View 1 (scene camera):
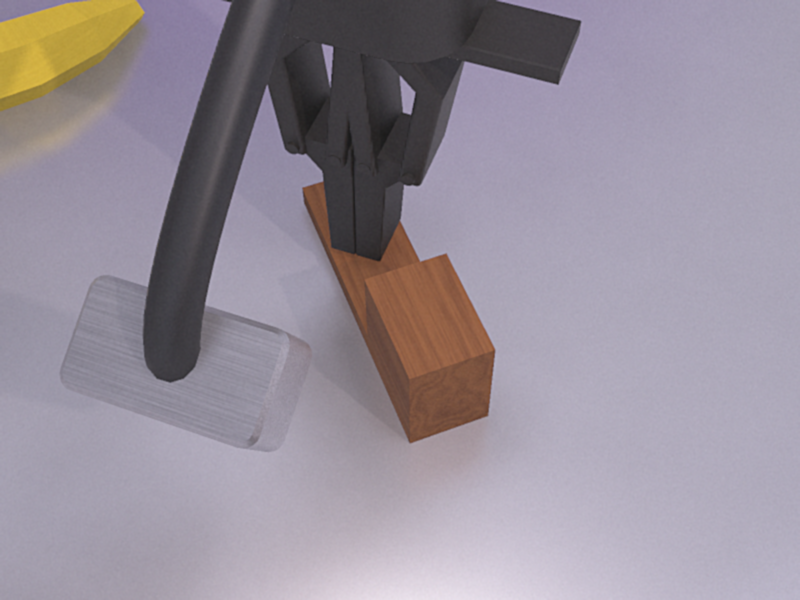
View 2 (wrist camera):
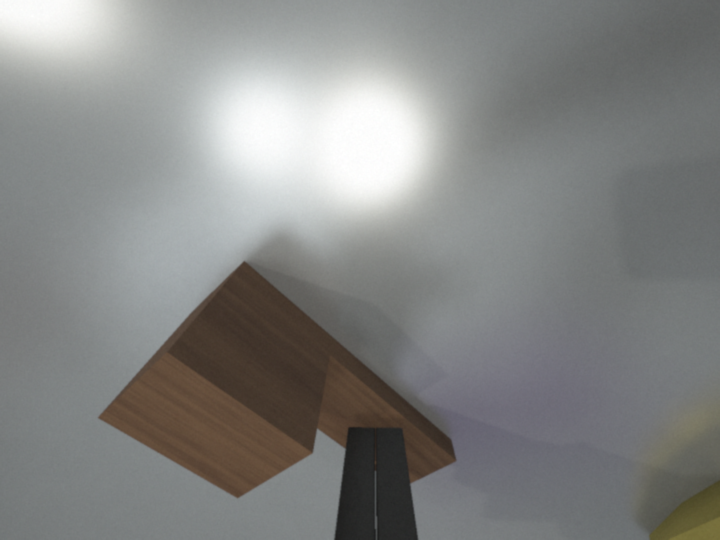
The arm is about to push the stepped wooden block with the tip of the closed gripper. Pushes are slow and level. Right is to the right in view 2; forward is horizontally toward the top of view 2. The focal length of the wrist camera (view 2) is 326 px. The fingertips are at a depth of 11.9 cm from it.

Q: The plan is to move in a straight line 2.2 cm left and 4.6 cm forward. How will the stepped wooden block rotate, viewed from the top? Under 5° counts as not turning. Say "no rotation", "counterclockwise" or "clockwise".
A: counterclockwise

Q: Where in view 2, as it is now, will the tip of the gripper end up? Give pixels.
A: (306, 346)

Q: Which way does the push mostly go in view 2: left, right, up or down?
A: up

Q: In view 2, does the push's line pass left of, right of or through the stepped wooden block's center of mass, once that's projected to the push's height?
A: Right of it
